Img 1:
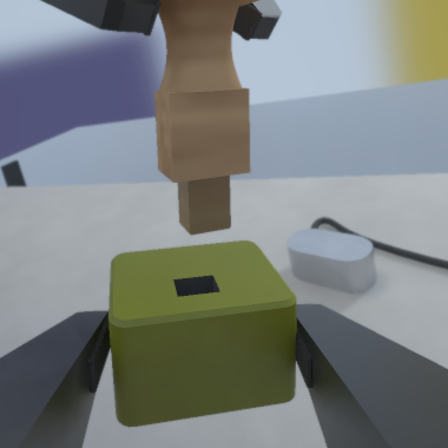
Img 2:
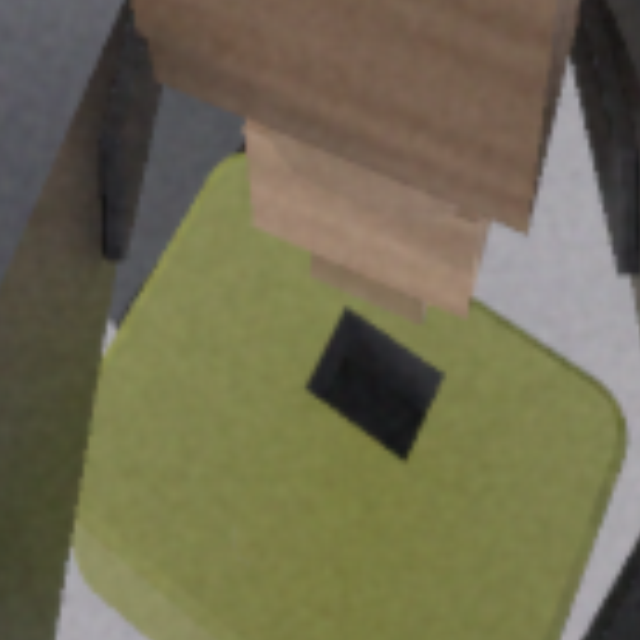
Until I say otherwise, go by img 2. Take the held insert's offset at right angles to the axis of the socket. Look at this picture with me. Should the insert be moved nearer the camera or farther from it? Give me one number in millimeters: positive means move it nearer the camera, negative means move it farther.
+3 mm

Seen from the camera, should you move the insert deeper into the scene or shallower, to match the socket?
Shallower

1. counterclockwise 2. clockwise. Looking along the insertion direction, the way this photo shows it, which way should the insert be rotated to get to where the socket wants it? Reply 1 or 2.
2

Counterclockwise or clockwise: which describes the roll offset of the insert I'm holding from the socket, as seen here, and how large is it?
Counterclockwise, 10°.
